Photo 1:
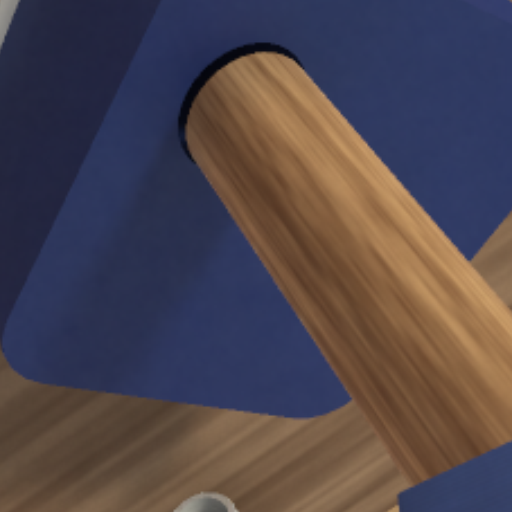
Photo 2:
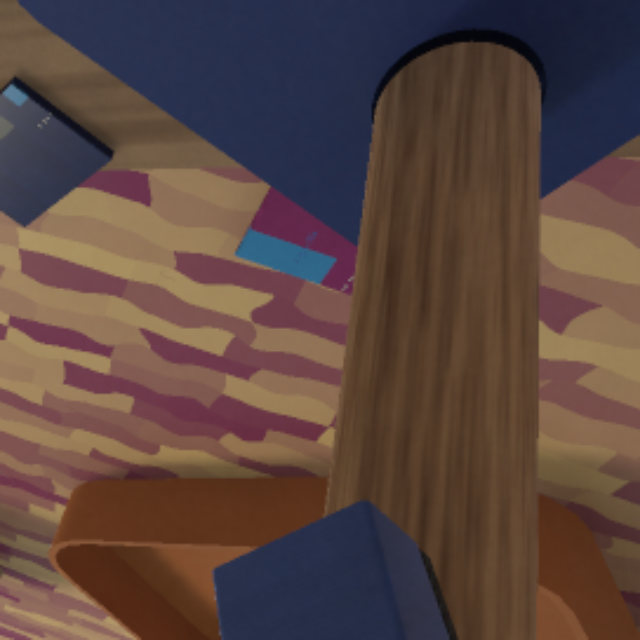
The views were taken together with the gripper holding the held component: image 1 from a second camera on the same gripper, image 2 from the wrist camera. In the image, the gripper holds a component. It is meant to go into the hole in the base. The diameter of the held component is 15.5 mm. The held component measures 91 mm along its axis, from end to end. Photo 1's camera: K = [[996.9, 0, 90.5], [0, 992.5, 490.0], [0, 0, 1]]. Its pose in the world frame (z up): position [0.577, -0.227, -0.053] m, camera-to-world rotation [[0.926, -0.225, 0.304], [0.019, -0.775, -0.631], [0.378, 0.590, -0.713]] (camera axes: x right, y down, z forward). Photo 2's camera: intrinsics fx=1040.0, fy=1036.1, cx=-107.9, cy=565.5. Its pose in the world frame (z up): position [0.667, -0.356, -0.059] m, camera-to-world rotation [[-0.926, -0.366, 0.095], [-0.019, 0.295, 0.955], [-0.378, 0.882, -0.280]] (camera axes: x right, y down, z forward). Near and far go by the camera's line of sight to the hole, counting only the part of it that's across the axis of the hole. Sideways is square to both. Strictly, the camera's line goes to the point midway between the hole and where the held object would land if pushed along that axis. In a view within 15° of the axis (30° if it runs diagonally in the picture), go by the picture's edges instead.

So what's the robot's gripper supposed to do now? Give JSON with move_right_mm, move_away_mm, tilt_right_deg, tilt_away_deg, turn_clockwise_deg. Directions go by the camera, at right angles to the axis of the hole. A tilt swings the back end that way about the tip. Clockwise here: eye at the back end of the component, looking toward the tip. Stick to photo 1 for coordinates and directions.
{"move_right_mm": -0.1, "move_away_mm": 0.0, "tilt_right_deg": 0, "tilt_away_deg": 0, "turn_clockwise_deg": 0}
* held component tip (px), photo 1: (248, 116)
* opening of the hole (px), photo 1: (243, 110)
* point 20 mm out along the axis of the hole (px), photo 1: (316, 207)
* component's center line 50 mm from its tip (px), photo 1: (471, 413)
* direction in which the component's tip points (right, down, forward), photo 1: [-0.30, -0.75, 0.60]
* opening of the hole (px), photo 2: (455, 102)
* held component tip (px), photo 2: (454, 110)
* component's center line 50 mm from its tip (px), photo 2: (428, 484)
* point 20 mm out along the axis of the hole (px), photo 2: (446, 229)
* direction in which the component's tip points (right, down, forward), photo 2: [0.30, -0.83, 0.47]
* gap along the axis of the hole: 1.4 mm
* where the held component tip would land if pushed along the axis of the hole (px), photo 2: (455, 102)
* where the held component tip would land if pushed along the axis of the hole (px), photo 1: (243, 110)
